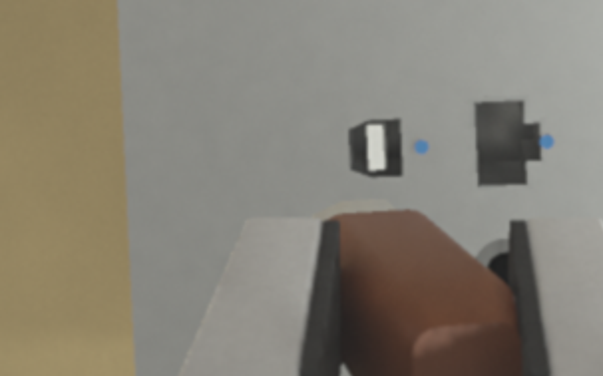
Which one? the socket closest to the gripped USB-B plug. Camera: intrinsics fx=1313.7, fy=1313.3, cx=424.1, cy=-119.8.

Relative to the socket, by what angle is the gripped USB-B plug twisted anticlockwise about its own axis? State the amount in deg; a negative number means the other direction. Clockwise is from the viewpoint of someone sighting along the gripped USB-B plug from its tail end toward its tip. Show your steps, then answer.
Across its tip, its midline runs from (312, 242) to (384, 237)
Matched to the socket, that would run from (312, 244) to (384, 236)
So it's rolled about 3° clockwise
So: -3
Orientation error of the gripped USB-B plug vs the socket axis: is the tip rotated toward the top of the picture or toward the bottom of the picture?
down
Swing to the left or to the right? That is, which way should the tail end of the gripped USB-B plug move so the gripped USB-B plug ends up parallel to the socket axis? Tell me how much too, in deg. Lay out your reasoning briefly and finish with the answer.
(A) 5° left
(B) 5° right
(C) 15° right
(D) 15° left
Tip at (348, 240)
30 mm back along its center line: (423, 329)
If it were straight, that would be at (323, 351)
The difference has a component of 99.8 px to the right
At about 12.82 px/mm, that's 99.8 / 12.82 = 7.8 mm
Its tail end leans asin(7.8 / 30) = 15° that way, so its tip points to the left
So: D
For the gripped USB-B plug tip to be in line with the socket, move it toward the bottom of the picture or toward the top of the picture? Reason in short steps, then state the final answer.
Tip at (348, 240), socket at (375, 148)
Gap along the axis ≈ 55.8 mm
Pushed straight in, it lands at (374, 127)
Its miss has a component of 21.3 px toward the top of the picture
Scale that way ≈ 6.97 px/mm
Offset = 21.3 / 6.97 = 3.1 mm
So: down
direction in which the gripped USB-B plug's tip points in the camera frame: [-0.25, 0.03, 0.97]
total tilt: 15°
